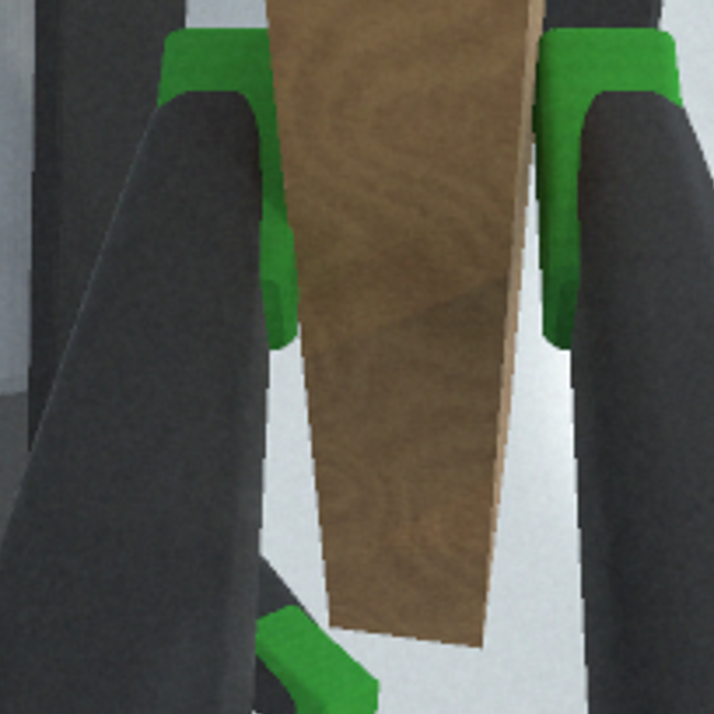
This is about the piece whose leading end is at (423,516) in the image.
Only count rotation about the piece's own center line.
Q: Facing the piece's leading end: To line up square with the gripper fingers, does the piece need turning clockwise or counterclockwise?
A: clockwise

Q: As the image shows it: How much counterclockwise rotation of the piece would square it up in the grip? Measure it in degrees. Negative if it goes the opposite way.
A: 8

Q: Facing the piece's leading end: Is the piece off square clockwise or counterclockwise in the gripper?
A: counterclockwise

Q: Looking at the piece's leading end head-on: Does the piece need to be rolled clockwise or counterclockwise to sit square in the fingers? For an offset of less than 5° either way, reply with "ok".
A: clockwise
